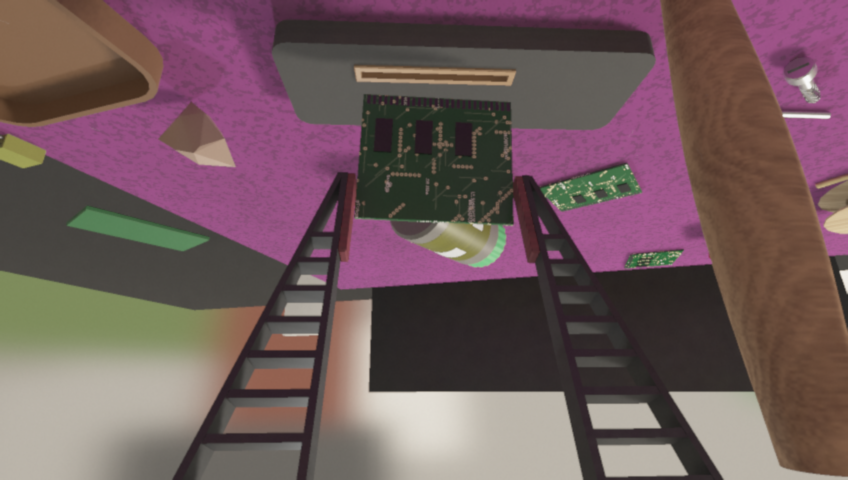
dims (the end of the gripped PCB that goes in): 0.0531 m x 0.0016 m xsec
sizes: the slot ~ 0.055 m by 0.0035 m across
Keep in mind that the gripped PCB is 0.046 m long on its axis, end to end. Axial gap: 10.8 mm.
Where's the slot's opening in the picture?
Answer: (435, 77)
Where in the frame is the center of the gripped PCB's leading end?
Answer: (437, 98)
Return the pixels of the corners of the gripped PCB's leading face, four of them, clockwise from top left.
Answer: (365, 93), (509, 101), (508, 103), (366, 96)
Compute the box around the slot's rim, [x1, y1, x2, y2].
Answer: [360, 71, 509, 82]
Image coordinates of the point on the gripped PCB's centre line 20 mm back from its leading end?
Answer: (436, 149)
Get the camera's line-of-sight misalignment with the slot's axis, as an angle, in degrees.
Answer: 49.5°
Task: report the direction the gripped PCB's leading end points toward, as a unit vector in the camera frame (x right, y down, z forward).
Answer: [0.03, -0.97, 0.25]
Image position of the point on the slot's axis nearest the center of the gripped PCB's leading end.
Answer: (435, 101)
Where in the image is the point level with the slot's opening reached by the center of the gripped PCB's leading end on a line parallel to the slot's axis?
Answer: (437, 74)
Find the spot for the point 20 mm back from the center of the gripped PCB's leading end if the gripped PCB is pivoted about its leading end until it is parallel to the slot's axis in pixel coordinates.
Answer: (438, 147)
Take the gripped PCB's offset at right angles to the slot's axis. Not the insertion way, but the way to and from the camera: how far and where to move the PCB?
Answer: 1.3 mm farther from the camera
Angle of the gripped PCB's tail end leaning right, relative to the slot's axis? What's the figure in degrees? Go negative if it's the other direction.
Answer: -2.4
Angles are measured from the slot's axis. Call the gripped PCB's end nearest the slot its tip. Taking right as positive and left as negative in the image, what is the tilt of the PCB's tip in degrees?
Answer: 2.4°
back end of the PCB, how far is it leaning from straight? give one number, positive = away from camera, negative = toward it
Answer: +4.4°
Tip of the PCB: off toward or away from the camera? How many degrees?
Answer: Toward, 4.4°
